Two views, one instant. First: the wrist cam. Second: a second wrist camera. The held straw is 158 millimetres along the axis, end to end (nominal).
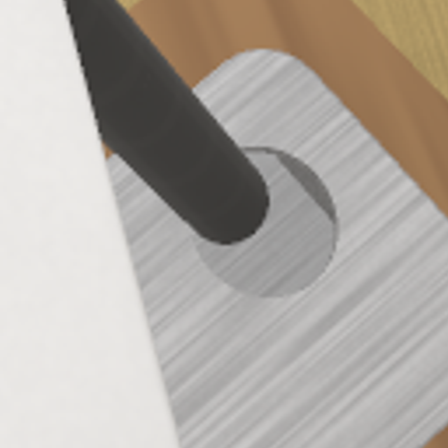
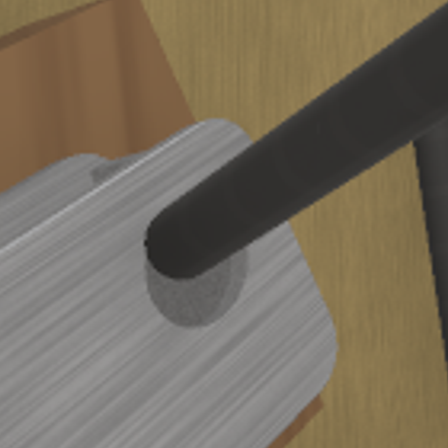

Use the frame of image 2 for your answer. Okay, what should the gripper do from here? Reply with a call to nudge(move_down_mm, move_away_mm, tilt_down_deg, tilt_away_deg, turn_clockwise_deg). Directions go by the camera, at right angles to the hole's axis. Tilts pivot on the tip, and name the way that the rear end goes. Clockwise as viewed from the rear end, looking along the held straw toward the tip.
nudge(3.2, 3.6, 11, 15, 0)
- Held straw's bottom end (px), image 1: (225, 199)
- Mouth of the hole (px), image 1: (262, 220)
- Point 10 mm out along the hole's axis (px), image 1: (269, 206)
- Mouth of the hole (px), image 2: (198, 262)
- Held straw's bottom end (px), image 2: (183, 241)
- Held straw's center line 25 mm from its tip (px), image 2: (267, 183)
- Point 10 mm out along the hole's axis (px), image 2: (249, 252)
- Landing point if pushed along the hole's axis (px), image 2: (174, 243)
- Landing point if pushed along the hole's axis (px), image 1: (224, 201)

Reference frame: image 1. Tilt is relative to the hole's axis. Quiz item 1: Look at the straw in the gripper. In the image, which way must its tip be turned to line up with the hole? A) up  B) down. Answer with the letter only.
A
